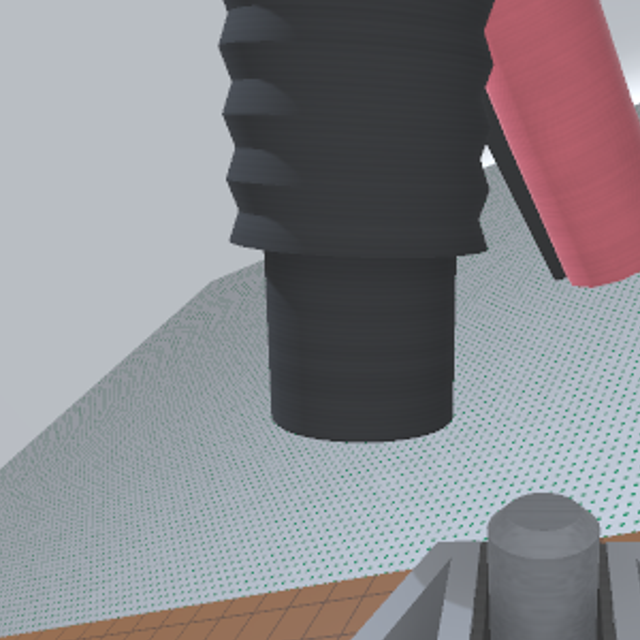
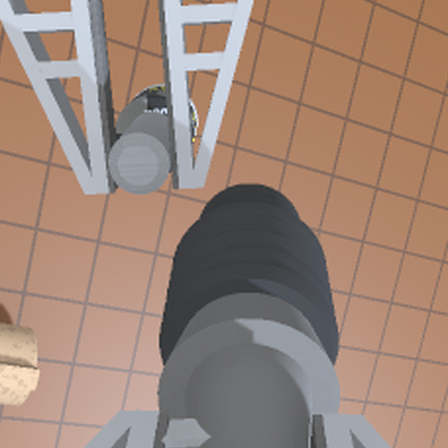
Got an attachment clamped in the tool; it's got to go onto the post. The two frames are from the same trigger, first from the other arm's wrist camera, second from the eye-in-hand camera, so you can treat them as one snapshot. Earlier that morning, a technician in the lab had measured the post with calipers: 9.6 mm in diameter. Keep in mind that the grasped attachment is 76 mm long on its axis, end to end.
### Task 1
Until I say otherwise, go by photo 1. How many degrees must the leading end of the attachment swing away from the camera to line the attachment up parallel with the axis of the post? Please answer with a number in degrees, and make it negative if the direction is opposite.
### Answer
9

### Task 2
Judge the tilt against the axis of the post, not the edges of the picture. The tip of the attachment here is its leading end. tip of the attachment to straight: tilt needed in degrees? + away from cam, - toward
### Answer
+9°

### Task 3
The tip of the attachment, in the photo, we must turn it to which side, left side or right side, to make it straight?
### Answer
right

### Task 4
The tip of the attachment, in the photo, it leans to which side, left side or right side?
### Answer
left

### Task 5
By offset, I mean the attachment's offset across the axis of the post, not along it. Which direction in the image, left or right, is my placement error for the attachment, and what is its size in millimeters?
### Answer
Left, 15.2 mm

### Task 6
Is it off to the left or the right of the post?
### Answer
left

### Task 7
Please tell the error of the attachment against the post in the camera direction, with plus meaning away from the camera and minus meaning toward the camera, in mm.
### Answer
+12.6 mm
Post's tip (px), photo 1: (543, 511)
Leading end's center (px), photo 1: (363, 417)
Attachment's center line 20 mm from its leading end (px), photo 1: (360, 189)
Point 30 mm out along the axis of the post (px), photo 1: (544, 131)
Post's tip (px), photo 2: (138, 165)
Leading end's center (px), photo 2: (249, 233)
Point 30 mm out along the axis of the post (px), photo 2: (118, 201)
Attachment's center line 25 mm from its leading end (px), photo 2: (249, 306)
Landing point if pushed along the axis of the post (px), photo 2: (248, 228)
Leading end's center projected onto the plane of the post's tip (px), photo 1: (367, 451)
